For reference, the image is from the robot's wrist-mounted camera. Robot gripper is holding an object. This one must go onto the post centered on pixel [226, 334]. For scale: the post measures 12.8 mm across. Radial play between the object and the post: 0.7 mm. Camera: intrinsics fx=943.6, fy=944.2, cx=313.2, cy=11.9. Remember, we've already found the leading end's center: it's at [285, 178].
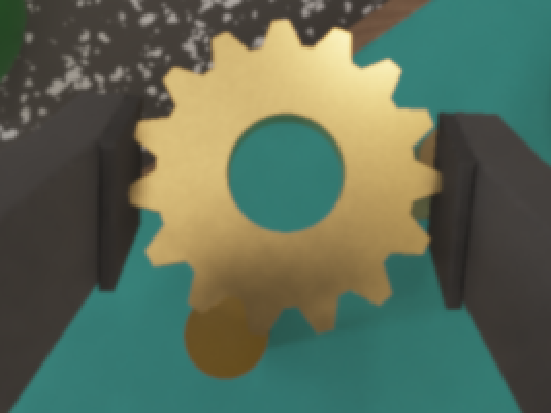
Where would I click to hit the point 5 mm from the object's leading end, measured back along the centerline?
[285, 174]

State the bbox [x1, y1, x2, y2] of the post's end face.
[184, 290, 268, 379]

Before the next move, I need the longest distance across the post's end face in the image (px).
89

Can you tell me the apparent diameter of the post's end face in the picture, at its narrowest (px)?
84

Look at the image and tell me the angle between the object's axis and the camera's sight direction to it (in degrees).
5.7

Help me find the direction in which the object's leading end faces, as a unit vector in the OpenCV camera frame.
[-0.03, 0.27, 0.96]

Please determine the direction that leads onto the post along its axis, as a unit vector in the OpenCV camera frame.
[-0.03, 0.27, 0.96]

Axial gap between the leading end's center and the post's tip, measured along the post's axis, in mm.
Hard to tell when looking along the axis: about 17 to 33 mm. A look from the side would settle it.

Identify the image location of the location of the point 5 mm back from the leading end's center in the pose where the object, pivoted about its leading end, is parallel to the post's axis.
[285, 174]

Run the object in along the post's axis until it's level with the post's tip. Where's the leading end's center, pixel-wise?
[284, 197]

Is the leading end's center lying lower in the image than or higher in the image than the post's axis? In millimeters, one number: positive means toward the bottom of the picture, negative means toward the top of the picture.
-20.4
